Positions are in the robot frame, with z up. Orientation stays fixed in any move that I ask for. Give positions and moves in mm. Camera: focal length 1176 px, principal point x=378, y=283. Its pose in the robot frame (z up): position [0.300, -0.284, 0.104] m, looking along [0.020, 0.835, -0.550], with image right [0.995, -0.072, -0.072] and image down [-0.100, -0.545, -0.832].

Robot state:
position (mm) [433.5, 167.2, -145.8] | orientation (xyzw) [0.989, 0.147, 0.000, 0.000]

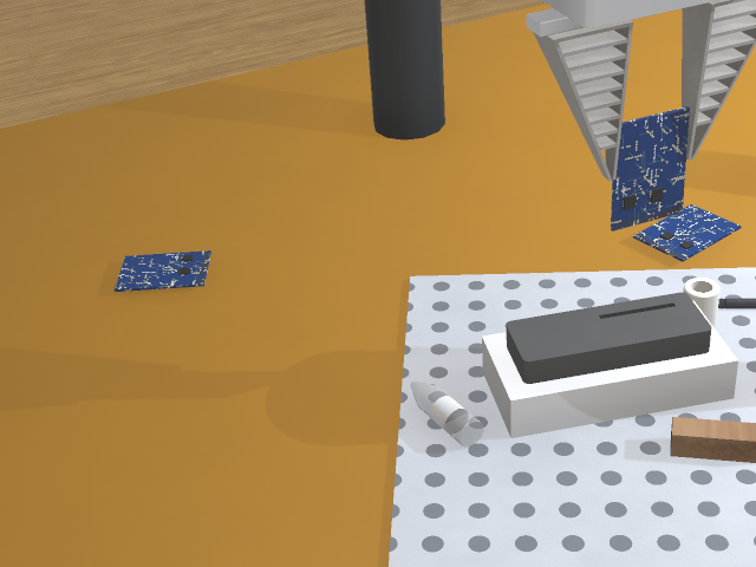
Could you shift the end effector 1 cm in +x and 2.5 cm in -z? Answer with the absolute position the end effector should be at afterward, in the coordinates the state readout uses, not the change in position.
[443.5, 167.2, -170.8]
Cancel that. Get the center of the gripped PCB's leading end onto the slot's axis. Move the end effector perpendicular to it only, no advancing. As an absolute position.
[433.0, 171.8, -145.8]
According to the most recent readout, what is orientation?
[0.989, 0.147, 0.000, 0.000]
